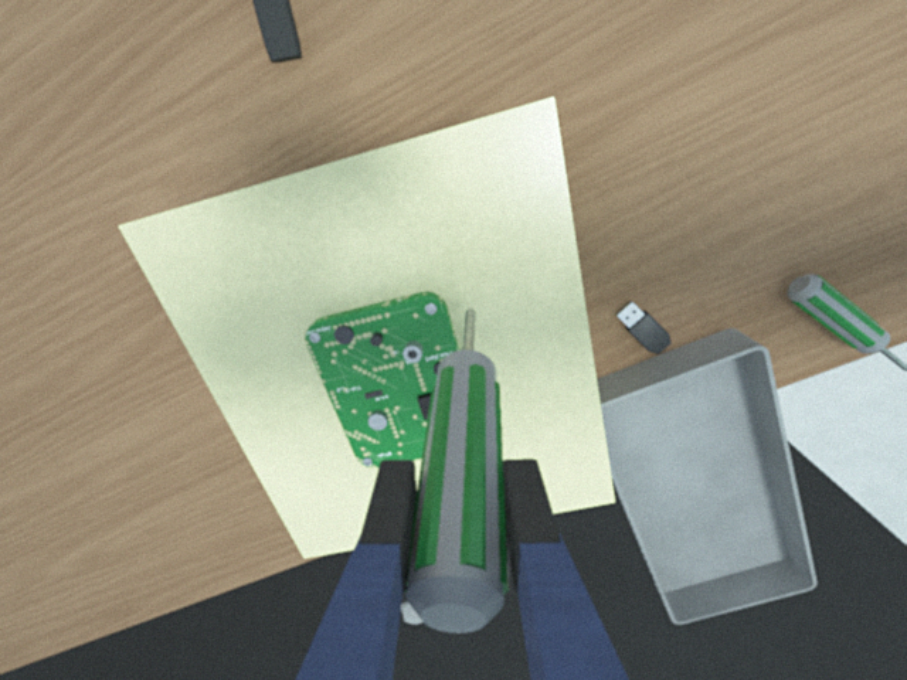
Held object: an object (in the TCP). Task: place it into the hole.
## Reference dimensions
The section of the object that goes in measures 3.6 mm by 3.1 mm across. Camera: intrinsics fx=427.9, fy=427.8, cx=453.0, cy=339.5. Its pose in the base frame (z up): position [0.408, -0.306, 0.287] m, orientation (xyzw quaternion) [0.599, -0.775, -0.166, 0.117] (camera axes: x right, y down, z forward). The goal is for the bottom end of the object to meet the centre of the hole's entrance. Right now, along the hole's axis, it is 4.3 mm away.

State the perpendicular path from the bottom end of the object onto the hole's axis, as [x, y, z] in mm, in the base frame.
[-13.0, 26.3, 0.0]
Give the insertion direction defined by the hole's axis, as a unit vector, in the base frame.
[0.00, 0.00, -1.00]
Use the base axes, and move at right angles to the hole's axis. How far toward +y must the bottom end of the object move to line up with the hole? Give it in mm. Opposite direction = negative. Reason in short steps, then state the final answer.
Move to the right ≈ -19.6 mm, along [-0.37, -0.93, 0.00]
Move further from the camera ≈ 21.8 mm, along [-0.93, 0.37, 0.00]
y: -19.6 × -0.93 + 21.8 × 0.37 = 26.3 mm
Answer: 26.3
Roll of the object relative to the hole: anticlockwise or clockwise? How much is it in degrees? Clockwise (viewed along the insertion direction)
Hard to tell from this view: probably between 22 deg clockwise and 18 deg anticlockwise. I'd look again from closer, or from another side.
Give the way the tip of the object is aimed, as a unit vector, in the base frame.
[0.19, -0.10, -0.98]
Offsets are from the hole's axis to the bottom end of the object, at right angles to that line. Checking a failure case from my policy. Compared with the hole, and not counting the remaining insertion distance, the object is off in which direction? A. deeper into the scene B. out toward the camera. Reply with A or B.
B
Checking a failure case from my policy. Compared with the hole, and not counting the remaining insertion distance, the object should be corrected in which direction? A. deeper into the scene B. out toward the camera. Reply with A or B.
A
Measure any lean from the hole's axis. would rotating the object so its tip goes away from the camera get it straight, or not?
yes
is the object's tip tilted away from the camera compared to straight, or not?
no
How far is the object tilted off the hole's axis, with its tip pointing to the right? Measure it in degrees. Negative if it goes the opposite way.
1
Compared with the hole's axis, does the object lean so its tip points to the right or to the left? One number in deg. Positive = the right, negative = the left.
1
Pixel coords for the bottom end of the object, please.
x=470, y=311
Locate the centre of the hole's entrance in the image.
x=412, y=354
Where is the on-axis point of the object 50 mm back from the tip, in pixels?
x=465, y=411
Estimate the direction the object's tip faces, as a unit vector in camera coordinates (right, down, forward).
[0.06, -0.58, 0.81]
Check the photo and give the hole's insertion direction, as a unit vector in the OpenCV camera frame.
[0.02, -0.40, 0.92]
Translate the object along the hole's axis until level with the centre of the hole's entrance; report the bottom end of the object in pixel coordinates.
x=470, y=307
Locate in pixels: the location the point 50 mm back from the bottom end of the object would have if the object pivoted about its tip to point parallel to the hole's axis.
x=474, y=378
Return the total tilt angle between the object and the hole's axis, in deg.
12 deg
